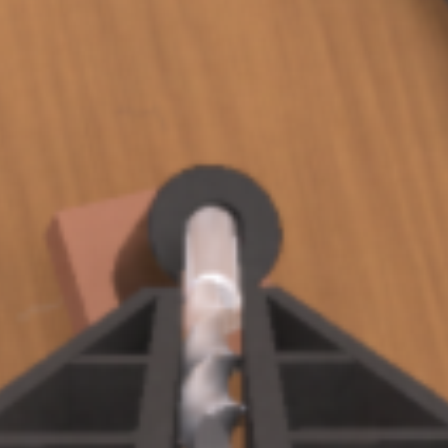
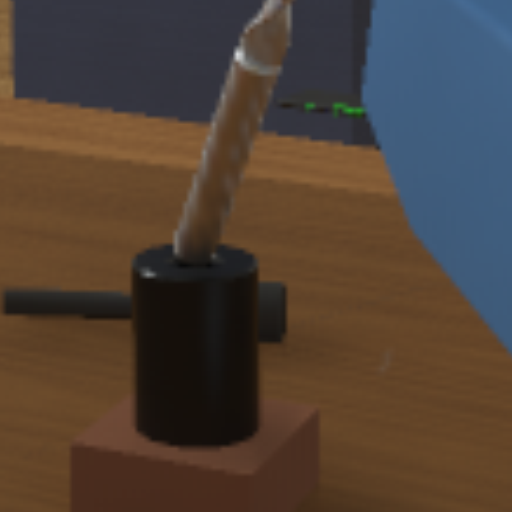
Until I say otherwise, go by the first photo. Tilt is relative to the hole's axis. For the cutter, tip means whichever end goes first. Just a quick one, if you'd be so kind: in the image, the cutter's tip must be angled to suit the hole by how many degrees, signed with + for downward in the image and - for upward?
+29°
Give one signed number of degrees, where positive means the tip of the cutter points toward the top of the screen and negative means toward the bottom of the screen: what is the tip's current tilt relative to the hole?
29
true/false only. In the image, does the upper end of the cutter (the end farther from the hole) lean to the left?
true
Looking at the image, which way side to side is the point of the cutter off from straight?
Right
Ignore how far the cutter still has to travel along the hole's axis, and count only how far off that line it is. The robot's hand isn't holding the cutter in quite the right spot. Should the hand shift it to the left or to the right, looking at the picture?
It should shift it to the right.
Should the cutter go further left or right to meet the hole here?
right
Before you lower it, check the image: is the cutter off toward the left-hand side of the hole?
Yes
